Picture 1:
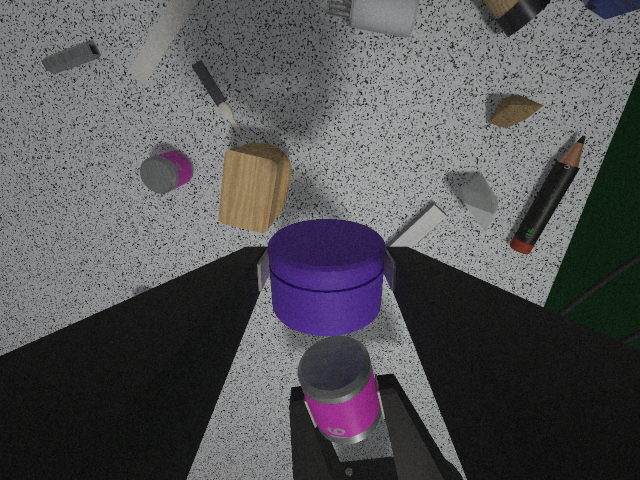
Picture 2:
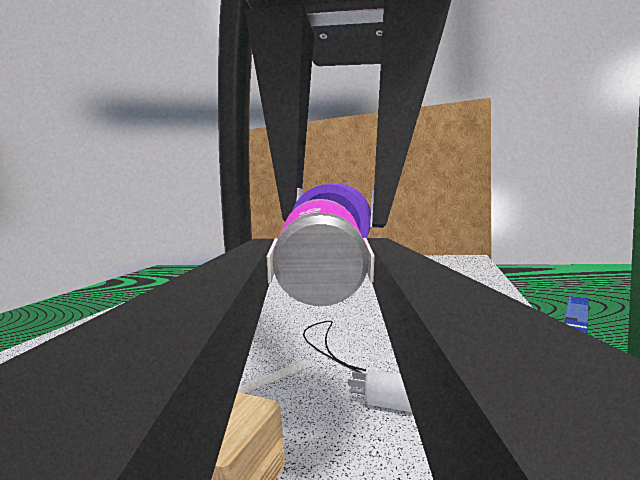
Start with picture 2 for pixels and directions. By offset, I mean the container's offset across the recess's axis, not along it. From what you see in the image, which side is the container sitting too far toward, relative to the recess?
The right
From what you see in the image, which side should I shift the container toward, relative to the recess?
The left
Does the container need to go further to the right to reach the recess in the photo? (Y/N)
N
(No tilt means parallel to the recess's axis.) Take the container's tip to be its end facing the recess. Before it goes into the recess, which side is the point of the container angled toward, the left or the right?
It's angled toward the left.
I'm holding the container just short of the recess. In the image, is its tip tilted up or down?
Up
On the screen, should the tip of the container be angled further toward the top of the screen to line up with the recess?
No
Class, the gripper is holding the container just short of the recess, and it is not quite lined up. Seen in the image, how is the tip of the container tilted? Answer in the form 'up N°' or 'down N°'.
up 6°
